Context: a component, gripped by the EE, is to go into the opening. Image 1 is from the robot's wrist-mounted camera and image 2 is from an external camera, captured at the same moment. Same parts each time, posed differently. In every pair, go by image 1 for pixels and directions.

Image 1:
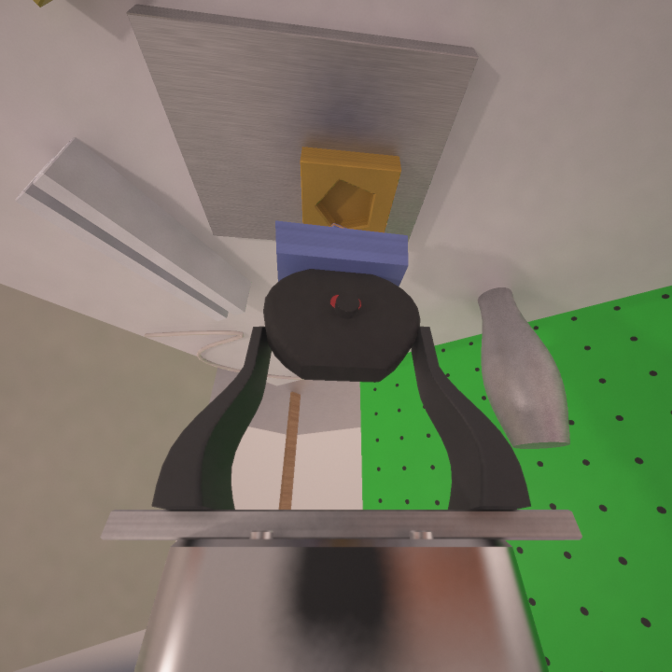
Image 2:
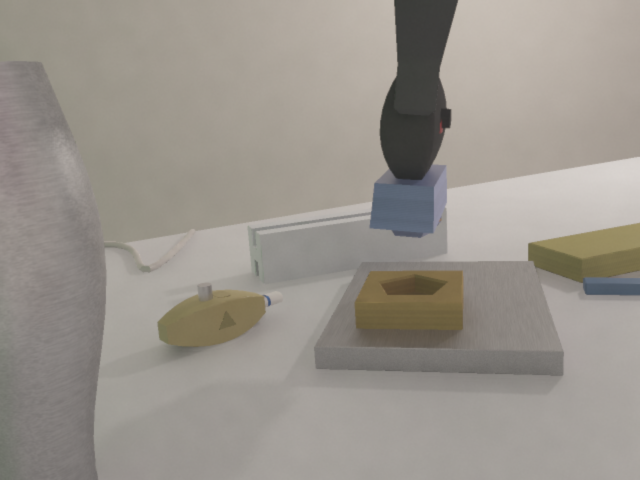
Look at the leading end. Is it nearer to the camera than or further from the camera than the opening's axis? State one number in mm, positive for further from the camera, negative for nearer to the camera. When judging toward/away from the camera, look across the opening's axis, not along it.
0

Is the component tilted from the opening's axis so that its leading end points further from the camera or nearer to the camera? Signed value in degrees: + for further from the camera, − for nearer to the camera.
4.8

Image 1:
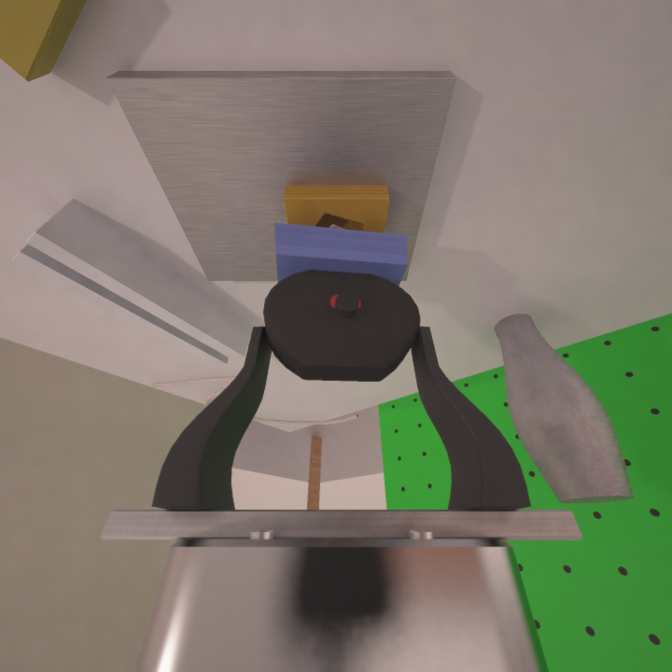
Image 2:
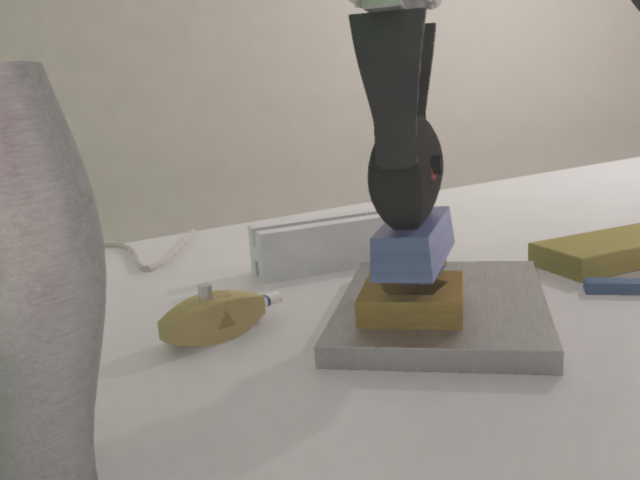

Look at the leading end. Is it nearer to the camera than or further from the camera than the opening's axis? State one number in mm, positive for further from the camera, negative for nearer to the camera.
-3

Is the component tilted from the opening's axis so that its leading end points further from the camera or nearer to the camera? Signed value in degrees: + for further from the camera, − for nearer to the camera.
-2.4

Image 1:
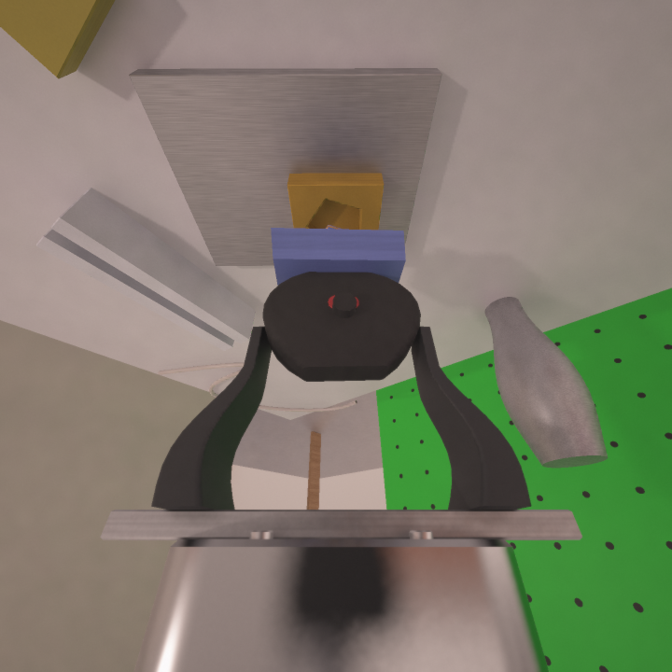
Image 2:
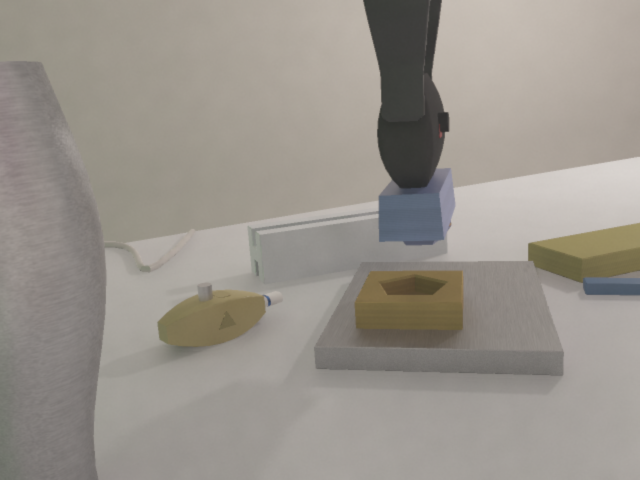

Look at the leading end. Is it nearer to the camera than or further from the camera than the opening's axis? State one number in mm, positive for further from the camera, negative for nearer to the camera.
-5

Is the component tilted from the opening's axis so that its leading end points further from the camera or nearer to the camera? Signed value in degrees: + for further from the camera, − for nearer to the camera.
-1.7
